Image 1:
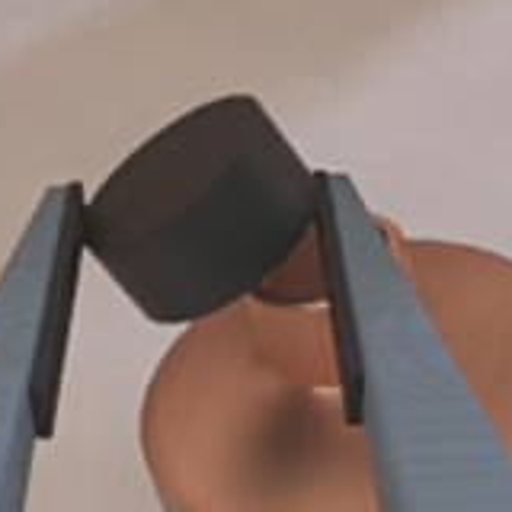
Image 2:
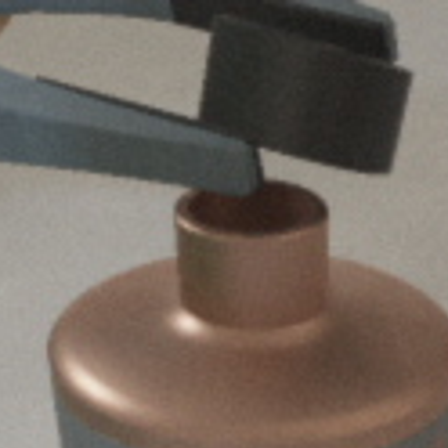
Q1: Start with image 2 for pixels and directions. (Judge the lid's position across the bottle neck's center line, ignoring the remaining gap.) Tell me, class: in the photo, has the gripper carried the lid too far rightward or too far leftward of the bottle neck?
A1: It has carried it too far rightward.

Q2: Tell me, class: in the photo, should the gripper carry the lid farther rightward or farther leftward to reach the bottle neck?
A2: It should carry it farther leftward.

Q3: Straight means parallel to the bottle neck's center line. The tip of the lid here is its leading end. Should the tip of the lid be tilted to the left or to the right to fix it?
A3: The tip should be tilted to the right.

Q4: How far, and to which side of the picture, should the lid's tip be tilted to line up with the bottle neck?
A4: 13° to the right

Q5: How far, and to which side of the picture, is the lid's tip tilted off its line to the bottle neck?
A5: 13° to the left

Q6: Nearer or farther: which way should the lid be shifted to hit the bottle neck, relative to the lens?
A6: Nearer

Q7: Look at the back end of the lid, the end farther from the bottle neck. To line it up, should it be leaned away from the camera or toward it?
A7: Toward it

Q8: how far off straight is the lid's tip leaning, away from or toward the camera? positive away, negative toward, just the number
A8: -14°

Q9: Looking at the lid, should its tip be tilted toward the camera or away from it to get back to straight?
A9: away
